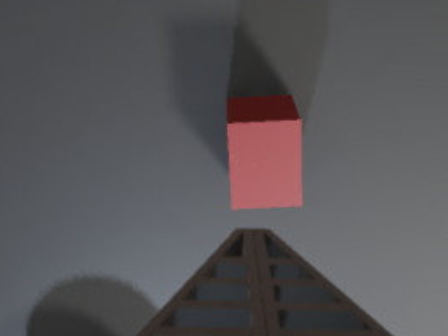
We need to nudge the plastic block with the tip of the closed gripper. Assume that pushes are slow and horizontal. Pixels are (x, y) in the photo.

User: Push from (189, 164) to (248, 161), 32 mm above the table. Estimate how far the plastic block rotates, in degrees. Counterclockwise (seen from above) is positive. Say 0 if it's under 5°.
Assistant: 0
